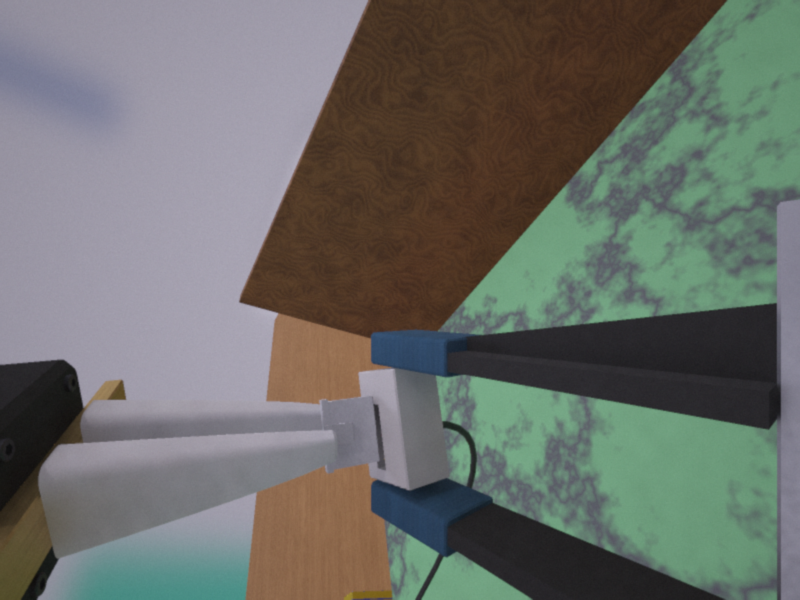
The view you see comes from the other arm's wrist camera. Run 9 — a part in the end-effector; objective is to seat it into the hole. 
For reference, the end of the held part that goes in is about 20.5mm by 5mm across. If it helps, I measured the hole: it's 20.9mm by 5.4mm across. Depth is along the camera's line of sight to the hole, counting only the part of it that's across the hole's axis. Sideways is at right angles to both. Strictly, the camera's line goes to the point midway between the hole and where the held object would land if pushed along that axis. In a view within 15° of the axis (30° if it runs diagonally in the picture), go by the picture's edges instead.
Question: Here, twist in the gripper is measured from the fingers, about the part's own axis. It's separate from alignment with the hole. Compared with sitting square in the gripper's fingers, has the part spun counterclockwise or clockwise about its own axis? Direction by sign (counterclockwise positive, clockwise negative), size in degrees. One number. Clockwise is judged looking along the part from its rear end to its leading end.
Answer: 26.5

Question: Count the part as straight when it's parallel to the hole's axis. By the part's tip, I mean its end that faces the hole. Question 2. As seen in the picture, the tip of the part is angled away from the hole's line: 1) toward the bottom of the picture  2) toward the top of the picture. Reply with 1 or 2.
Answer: 1

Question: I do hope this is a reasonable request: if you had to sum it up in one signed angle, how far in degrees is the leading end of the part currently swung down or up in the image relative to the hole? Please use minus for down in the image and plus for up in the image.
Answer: -3.7°

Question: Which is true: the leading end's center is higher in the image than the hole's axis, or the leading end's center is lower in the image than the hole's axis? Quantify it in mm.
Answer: higher, 3.0 mm

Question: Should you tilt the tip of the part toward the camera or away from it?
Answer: away

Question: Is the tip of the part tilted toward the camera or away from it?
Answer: toward
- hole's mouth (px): [378, 436]
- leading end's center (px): [374, 427]
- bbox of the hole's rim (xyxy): [370, 404, 386, 470]
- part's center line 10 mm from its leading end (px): [344, 432]
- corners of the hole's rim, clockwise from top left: [370, 404], [378, 404], [386, 470], [377, 468]
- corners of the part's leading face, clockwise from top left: [369, 395], [372, 395], [379, 461], [376, 458]
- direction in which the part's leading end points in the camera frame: [0.95, -0.06, 0.30]
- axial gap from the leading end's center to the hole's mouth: 1.0 mm
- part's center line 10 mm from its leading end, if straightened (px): [347, 433]
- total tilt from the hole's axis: 15.9°
